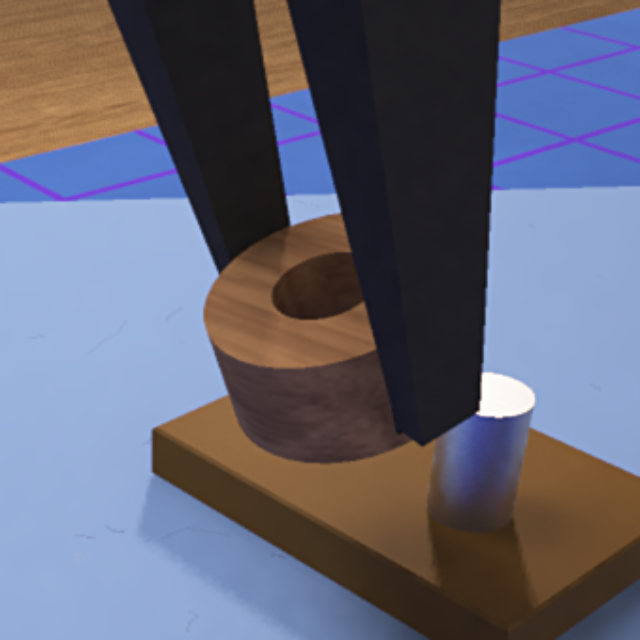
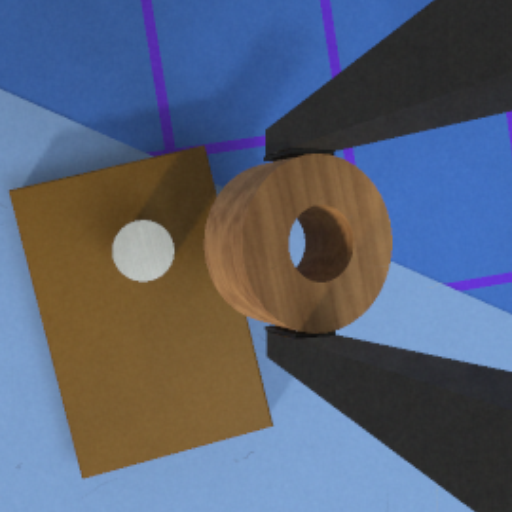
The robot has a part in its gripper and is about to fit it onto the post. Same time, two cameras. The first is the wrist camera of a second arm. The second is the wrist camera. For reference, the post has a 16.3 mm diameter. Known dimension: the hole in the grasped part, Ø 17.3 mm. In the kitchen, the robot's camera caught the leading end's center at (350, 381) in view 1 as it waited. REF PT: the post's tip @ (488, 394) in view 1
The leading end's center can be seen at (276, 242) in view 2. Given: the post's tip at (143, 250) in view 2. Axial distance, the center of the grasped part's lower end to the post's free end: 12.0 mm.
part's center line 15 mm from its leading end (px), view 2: (309, 243)

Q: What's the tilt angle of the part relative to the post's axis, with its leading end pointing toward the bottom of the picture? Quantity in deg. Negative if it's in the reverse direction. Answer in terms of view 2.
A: 0

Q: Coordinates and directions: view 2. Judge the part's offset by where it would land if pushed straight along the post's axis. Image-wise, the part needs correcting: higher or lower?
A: Lower
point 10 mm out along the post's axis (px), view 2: (141, 251)

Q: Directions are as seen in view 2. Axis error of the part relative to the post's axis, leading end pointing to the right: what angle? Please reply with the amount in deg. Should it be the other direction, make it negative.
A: -20

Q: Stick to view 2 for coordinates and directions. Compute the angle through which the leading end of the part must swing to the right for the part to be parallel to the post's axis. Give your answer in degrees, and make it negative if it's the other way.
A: +20
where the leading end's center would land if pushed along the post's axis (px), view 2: (268, 242)
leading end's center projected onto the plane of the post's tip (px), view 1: (343, 443)
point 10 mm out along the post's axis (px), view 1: (497, 345)
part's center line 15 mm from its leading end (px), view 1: (331, 311)
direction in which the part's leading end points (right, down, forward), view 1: [0.31, 0.69, 0.66]

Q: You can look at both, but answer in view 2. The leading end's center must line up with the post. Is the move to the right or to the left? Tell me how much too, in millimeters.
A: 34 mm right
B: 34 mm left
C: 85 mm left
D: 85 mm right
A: B

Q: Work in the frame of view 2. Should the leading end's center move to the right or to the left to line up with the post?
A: left
